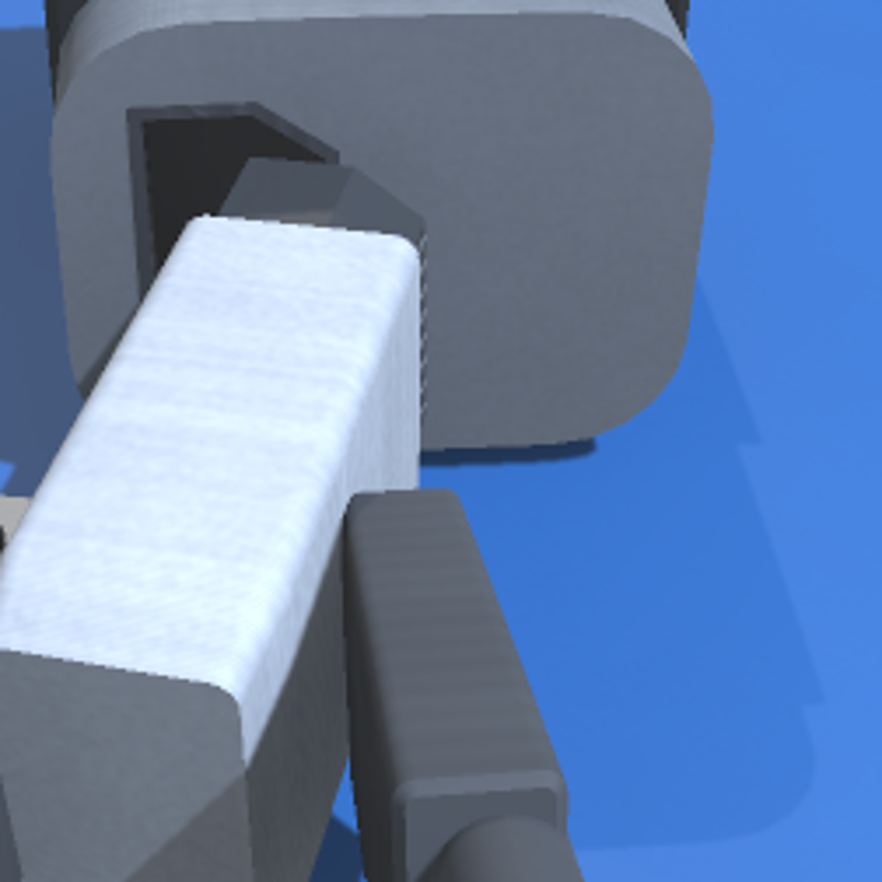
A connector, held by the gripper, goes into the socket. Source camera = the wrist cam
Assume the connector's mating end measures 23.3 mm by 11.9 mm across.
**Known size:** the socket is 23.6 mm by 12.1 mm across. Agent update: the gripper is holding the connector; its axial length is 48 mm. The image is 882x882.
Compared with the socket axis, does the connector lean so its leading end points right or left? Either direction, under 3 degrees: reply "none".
right
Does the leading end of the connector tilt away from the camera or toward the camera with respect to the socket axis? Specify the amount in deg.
2 degrees away
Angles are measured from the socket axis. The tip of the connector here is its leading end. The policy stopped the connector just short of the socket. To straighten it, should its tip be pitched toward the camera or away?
Its tip should be pitched toward the camera.
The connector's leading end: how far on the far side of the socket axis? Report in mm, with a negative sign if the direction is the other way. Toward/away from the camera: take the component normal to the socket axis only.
2.6
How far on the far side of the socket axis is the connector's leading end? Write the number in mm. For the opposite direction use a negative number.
2.6
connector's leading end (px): [341, 309]
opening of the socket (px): [238, 263]
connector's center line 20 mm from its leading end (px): [266, 487]
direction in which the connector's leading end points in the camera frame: [0.26, -0.64, 0.72]
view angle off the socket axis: 33 degrees
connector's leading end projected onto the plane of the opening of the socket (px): [338, 284]
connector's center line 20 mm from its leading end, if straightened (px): [366, 495]
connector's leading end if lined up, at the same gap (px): [239, 287]
